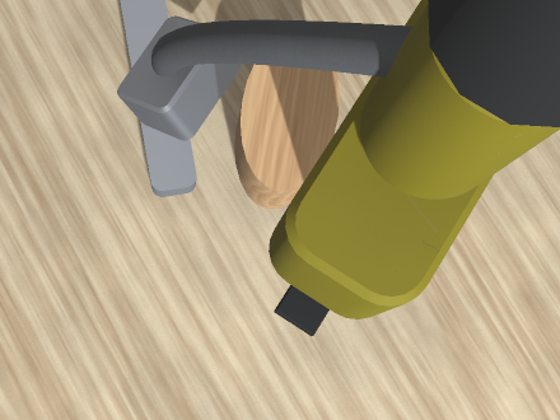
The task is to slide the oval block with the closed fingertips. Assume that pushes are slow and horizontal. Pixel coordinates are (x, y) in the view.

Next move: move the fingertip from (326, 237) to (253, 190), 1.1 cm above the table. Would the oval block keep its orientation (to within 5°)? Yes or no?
No

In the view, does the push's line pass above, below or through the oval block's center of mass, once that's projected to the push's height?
Below it

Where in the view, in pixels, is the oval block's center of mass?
(284, 121)

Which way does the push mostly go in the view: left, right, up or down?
left
